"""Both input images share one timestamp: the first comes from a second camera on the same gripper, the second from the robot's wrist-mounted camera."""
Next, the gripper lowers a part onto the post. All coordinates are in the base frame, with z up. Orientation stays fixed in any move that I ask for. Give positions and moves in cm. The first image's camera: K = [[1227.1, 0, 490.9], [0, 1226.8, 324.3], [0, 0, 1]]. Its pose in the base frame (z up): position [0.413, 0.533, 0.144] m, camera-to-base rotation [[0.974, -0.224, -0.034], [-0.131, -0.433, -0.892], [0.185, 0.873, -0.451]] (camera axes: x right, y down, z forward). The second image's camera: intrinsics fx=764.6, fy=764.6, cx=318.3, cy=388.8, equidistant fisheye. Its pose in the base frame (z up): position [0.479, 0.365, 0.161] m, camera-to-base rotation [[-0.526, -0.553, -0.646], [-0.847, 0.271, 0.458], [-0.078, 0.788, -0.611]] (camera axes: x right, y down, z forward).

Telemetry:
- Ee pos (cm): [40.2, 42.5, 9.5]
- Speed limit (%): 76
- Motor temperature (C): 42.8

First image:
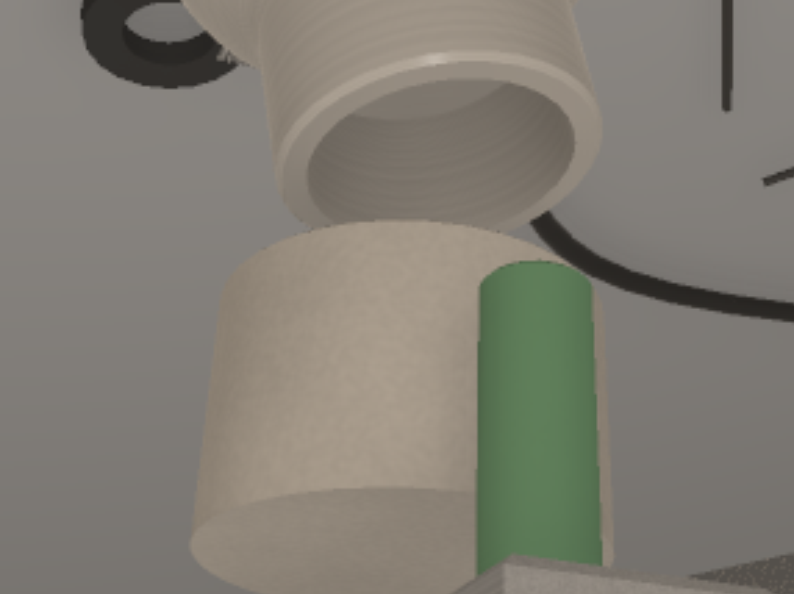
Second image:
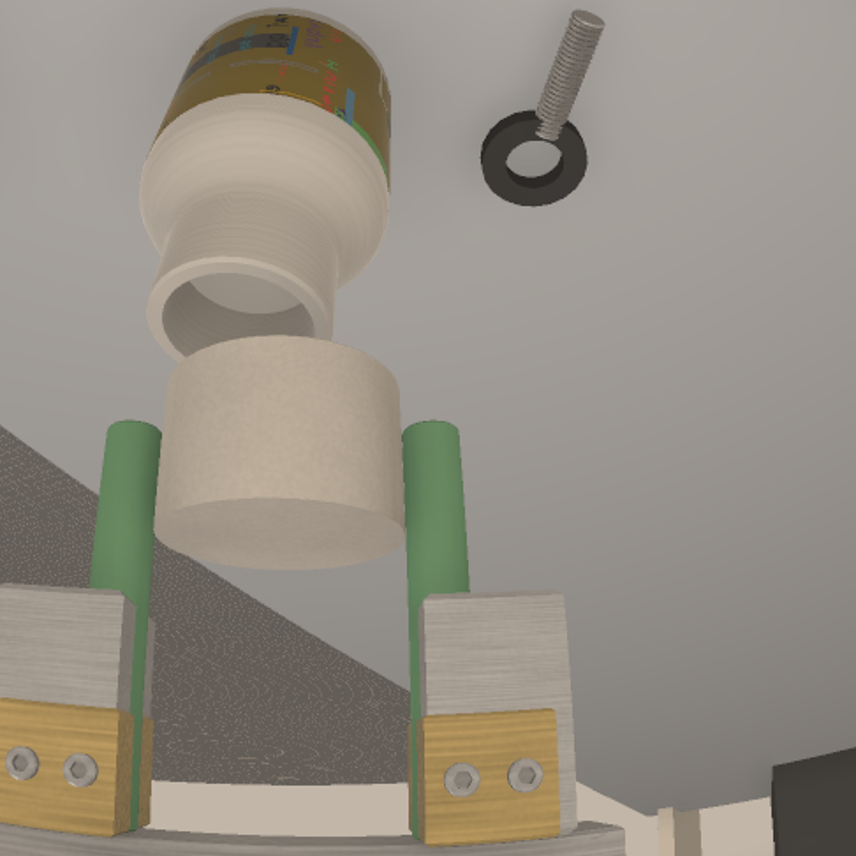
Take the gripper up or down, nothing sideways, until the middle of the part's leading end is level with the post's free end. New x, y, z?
[40.2, 42.5, 8.3]

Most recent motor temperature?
42.8 C

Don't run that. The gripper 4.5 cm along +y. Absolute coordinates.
[40.2, 47.0, 9.5]
